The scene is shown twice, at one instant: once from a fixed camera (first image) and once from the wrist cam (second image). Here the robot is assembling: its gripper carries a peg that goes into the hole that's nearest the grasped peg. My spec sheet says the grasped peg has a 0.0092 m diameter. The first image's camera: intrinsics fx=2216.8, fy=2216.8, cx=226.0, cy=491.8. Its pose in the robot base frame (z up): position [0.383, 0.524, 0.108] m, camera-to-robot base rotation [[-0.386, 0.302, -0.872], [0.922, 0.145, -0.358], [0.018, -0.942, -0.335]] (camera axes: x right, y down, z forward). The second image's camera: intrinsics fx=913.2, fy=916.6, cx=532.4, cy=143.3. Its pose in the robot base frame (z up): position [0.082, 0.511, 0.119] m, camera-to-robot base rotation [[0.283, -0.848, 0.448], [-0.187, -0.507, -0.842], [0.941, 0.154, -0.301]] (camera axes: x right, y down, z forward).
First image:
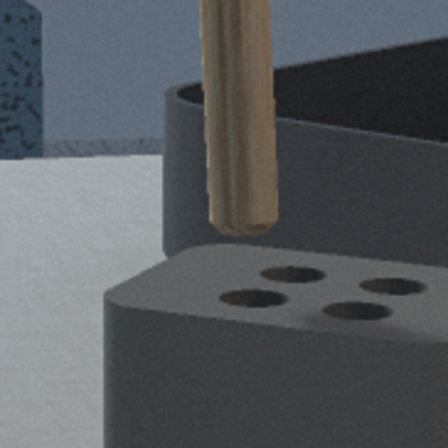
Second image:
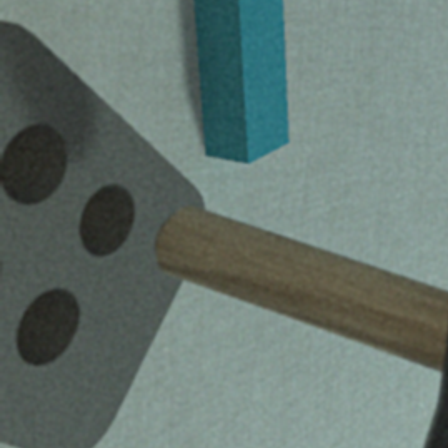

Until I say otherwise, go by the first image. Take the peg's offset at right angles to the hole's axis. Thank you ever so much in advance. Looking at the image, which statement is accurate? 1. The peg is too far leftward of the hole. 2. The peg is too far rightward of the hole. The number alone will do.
1

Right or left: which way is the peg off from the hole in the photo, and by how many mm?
Left, 1 mm

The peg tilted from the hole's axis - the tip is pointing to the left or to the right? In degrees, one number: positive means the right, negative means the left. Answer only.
4

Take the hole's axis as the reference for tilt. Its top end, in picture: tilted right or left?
left

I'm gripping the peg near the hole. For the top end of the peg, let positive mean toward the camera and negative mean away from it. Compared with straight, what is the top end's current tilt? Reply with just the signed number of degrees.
-6

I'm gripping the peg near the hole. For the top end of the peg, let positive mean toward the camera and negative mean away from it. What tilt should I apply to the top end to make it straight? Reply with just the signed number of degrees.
6
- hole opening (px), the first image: (254, 298)
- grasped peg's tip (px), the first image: (244, 232)
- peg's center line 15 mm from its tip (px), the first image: (239, 119)
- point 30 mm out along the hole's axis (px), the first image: (259, 75)
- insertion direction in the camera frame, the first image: [-0.02, 0.94, 0.33]
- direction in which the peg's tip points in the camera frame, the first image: [0.05, 0.97, 0.24]
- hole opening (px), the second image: (108, 220)
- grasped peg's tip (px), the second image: (170, 236)
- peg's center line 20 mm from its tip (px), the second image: (305, 282)
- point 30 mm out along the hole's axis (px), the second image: (306, 264)
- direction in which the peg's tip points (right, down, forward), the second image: [-0.93, -0.26, 0.25]
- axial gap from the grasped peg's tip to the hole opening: 9 mm
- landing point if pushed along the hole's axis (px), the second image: (115, 223)
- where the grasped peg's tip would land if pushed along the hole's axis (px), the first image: (243, 297)

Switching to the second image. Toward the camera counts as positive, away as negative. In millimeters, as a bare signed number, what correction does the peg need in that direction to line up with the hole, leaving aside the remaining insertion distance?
1
